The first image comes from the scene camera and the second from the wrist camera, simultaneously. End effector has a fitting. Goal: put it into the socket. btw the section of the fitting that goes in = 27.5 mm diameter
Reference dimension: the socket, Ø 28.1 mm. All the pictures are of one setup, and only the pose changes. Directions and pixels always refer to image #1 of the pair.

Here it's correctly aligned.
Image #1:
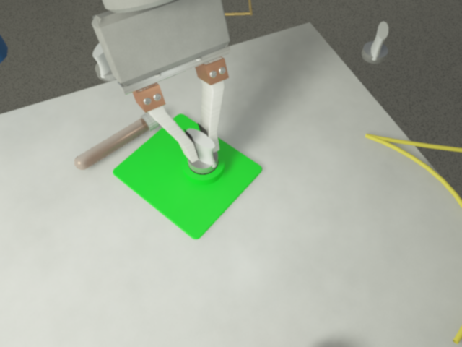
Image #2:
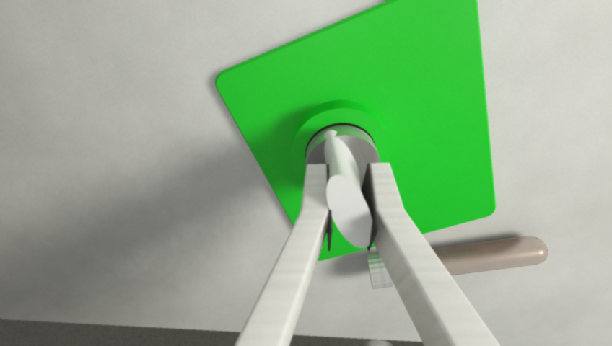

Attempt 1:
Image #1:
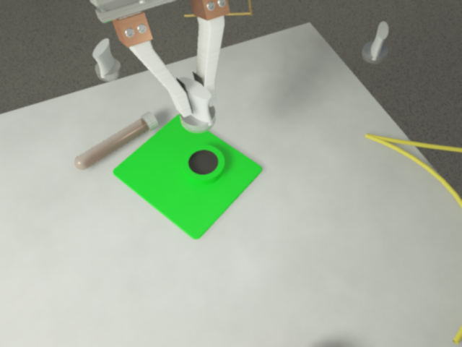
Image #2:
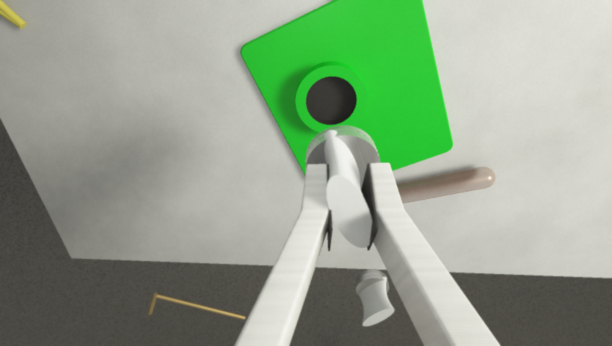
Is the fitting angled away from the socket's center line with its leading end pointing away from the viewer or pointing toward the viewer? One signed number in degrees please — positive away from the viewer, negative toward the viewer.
0
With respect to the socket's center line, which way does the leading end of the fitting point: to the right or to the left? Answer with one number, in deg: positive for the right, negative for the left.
0

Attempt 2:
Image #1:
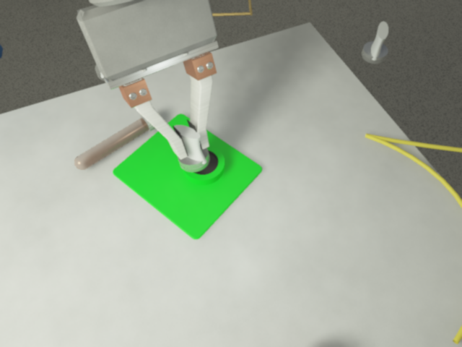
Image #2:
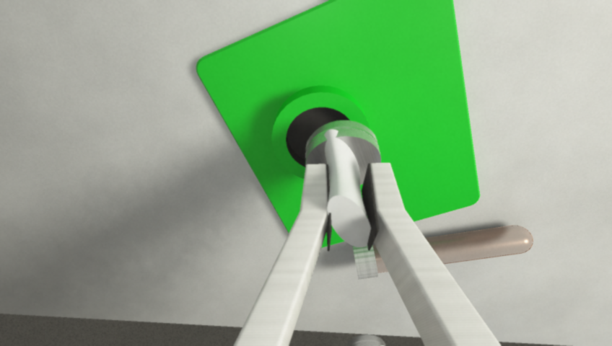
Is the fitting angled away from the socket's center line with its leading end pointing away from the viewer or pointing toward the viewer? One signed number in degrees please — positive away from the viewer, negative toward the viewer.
-14
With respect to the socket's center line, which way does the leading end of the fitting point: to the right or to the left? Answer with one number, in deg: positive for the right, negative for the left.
6
